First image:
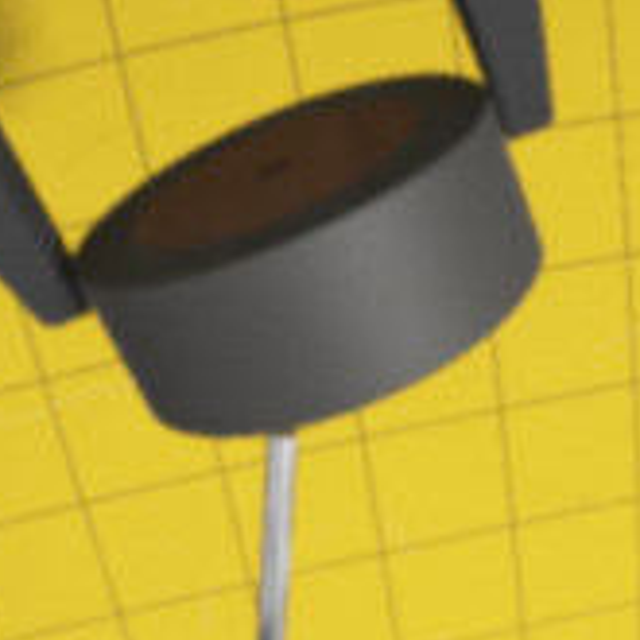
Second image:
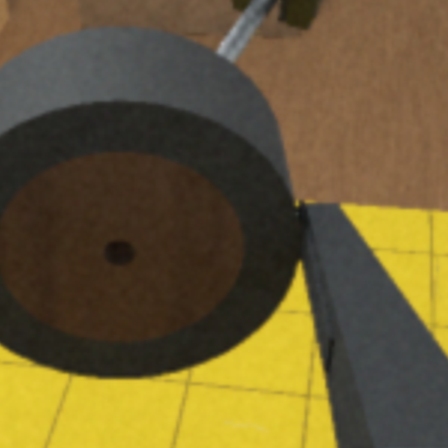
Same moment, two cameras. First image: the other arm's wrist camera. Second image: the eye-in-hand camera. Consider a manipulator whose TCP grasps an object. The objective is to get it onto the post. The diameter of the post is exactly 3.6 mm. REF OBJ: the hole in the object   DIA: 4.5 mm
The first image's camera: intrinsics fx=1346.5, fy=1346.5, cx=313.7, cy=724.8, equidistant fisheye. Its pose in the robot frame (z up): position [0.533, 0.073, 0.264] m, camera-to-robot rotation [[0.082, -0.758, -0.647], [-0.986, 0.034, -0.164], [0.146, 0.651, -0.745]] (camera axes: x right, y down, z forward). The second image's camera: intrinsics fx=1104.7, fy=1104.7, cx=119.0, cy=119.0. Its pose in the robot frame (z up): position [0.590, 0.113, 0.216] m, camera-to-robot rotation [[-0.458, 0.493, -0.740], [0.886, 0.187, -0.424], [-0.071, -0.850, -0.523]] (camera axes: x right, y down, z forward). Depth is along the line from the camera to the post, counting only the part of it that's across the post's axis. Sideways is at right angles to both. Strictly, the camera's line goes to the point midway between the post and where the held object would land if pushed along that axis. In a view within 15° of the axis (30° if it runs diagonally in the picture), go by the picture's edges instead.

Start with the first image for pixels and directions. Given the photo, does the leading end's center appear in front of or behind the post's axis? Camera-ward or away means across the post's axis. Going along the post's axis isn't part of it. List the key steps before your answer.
The first image: leading end at (341, 316), post at (282, 433)
The second image: leading end at (119, 167), post at (192, 105)
Let g be the gap along the axis, d the offset away from the first image's camera, and s the offset to the right in the first image
s ≈ 5.8 mm
In the first image it looks 13.9 mm out along the axis: 0.93 g + 0.37 d - 0.01 s = 13.9
In the second image it looks 13.8 mm out along the axis: 0.7 g + 0.66 d + 0.26 s = 13.8
Solving: g = 13.1 mm, d = 4.7 mm
So: Behind
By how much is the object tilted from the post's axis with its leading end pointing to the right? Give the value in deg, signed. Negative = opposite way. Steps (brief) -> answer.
Leading end at (341, 316)
10 mm back along its center line: (307, 241)
If it were straight, that would be at (347, 232)
The difference has a component of 39.6 px to the left
At about 9.03 px/mm, that's 39.6 / 9.03 = 4.4 mm
Its back end leans asin(4.4 / 10) = 26° that way, so its leading end points to the right
So: 26
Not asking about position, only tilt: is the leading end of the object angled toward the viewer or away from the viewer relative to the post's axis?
Away
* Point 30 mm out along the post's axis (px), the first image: (298, 176)
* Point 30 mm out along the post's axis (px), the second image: (103, 234)
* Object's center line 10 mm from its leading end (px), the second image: (119, 209)
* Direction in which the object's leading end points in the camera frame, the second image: [0.00, -0.56, 0.83]
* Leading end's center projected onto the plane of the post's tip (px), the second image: (156, 115)
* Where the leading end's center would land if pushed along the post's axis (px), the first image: (333, 422)
